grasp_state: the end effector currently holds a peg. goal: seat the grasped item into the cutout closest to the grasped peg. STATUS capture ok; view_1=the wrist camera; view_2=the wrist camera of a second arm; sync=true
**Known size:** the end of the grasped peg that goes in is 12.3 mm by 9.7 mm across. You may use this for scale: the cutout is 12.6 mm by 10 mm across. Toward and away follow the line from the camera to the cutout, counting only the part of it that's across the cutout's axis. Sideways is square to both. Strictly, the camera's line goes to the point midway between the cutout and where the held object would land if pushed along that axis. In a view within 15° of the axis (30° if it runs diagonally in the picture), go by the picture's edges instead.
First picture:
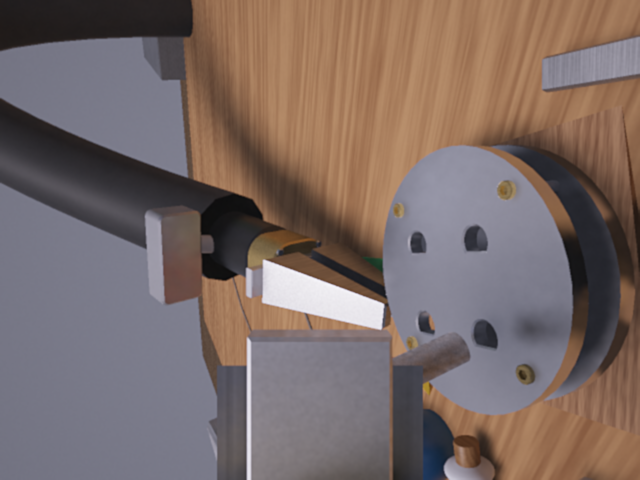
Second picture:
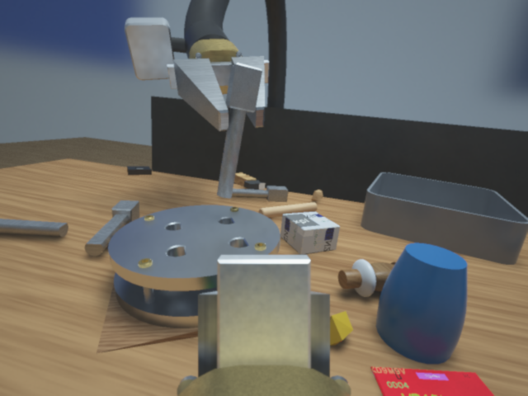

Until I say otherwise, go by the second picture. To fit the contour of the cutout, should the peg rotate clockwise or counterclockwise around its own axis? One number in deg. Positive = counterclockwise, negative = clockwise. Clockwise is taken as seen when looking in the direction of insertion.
3

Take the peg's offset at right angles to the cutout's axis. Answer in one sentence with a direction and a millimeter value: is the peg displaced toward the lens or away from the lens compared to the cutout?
It is displaced 5 mm away from the lens.

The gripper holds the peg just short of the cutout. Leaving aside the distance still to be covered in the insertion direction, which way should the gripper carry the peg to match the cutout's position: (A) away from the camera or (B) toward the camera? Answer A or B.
B

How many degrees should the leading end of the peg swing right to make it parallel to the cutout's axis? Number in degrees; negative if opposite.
10

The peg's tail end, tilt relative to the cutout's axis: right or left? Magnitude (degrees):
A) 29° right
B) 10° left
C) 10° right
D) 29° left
C

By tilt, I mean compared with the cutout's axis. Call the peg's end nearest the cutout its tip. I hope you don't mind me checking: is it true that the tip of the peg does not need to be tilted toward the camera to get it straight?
Yes

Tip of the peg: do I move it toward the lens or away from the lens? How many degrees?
Away from the lens, 2°

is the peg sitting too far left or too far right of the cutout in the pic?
too far left

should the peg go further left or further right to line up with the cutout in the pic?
further right
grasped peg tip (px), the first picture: (457, 348)
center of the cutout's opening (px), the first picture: (483, 337)
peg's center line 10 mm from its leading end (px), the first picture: (435, 358)
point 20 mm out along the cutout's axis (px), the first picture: (441, 346)
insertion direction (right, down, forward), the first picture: [0.91, -0.09, 0.41]
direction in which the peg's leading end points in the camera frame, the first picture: [0.88, -0.27, 0.40]
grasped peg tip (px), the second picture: (225, 195)
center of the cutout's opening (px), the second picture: (227, 220)
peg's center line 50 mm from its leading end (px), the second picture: (236, 125)
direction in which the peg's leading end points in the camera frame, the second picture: [-0.19, 0.95, 0.25]
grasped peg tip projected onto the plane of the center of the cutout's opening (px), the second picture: (225, 217)
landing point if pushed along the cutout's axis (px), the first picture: (494, 339)

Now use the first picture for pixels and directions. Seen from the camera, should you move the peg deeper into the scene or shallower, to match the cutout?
Deeper

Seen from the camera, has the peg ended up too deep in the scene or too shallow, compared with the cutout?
Too shallow
